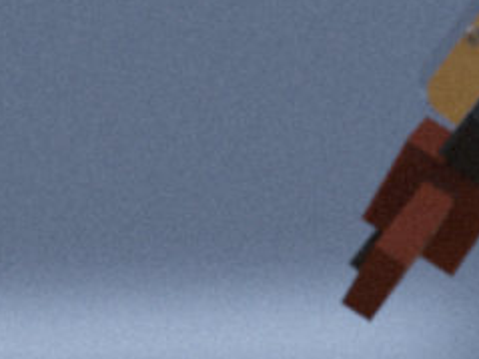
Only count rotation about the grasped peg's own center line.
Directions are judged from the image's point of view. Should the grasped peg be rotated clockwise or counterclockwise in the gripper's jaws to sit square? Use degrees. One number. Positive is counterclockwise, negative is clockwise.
-6
